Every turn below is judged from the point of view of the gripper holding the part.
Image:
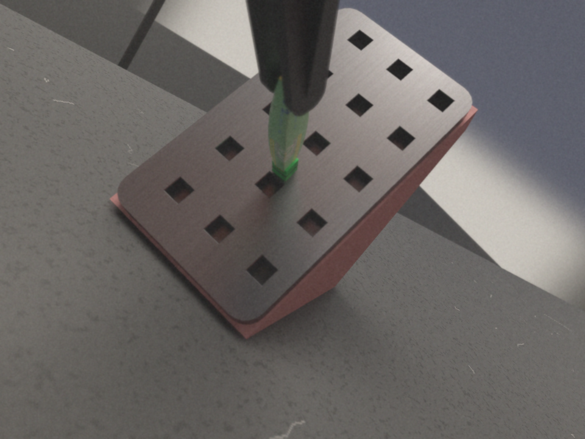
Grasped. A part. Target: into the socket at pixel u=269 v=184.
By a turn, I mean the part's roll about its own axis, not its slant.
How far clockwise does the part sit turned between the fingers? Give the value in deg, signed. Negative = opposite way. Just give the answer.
-9
